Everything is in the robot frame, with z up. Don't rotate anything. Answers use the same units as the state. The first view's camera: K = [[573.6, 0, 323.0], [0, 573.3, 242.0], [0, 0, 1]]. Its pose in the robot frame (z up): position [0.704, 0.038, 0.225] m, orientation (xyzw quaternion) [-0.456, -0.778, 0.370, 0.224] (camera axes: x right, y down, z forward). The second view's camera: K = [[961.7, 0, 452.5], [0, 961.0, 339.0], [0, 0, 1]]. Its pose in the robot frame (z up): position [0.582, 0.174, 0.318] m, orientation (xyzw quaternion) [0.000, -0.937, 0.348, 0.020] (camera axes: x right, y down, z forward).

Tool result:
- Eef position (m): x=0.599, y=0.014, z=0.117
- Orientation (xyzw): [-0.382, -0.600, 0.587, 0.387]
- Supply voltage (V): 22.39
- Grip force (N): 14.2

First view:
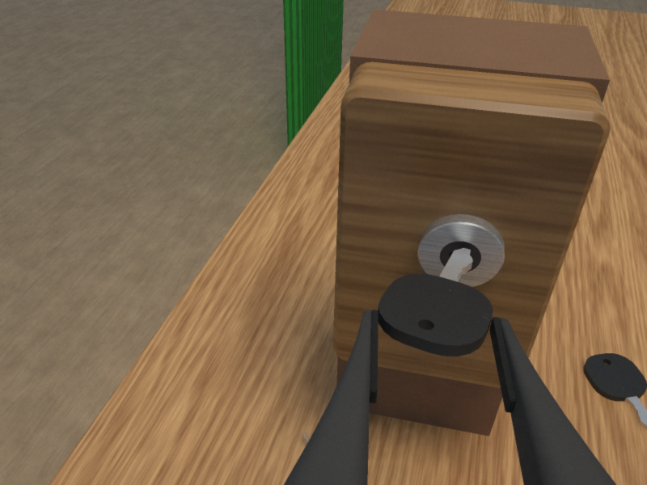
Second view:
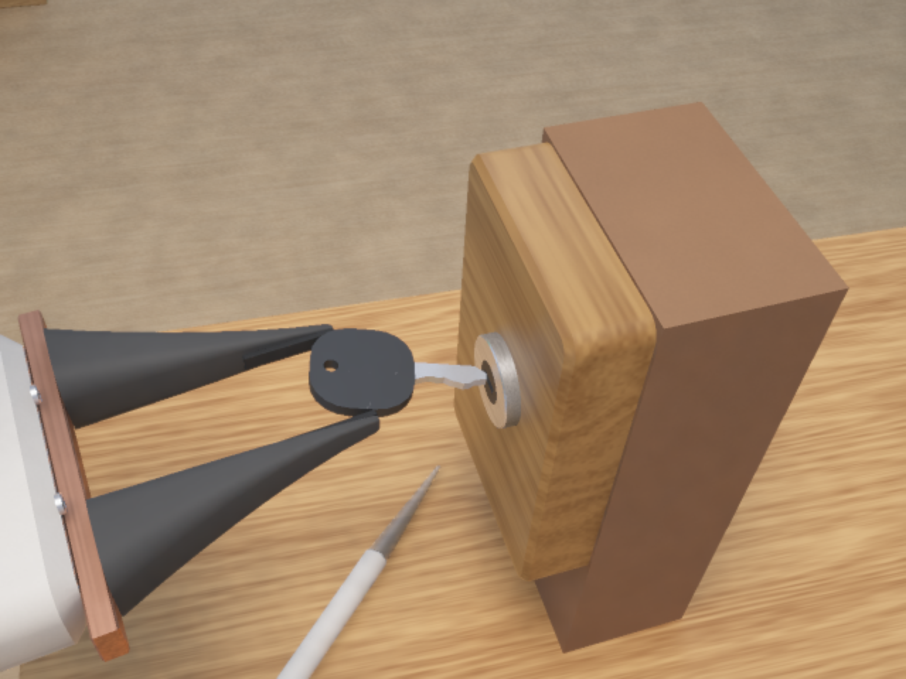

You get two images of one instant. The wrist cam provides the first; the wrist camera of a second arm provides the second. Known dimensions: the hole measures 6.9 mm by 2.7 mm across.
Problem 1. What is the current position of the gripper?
x=0.599, y=0.014, z=0.117
